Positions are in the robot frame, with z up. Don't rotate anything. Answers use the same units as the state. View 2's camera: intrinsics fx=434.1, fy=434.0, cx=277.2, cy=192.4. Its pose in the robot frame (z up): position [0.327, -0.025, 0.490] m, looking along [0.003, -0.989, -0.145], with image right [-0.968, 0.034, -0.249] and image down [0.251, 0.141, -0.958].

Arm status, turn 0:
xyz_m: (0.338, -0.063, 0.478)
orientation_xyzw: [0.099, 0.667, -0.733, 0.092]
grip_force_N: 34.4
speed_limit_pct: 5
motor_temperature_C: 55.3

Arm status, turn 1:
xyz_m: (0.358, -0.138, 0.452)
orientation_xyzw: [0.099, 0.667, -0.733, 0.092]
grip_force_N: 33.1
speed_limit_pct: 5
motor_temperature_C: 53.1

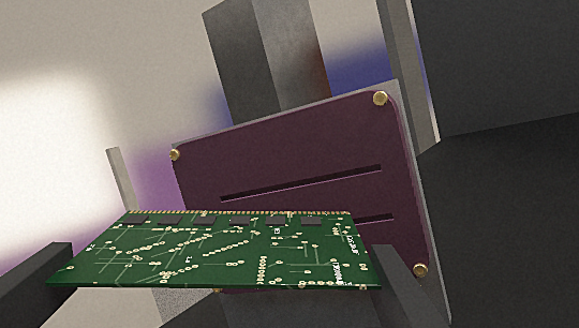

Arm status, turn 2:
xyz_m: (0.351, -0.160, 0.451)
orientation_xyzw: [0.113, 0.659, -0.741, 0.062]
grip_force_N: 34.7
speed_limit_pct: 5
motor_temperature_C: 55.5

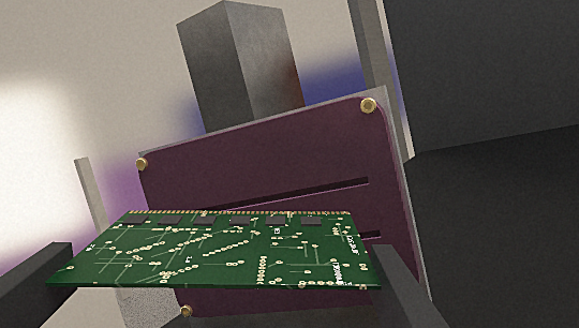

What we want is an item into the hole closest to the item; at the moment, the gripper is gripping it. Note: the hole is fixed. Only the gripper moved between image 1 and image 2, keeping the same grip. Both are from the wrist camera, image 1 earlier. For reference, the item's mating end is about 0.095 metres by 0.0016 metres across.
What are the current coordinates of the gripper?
(0.351, -0.160, 0.451)
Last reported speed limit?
5%
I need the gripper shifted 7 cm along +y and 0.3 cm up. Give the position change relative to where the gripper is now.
(0.000, 0.070, 0.003)
